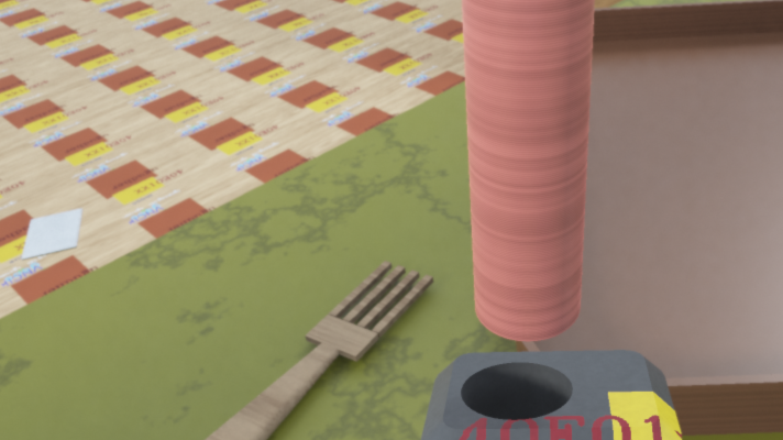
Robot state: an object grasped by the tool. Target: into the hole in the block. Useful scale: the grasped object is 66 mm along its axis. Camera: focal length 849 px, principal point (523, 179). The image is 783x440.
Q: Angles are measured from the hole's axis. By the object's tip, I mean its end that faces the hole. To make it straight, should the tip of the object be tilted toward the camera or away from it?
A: The tip should be tilted 17° toward the camera.
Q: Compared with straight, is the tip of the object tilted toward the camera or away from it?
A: The tip is tilted 17° away from the camera.
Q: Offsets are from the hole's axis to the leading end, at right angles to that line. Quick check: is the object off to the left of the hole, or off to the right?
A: It's off to the right.
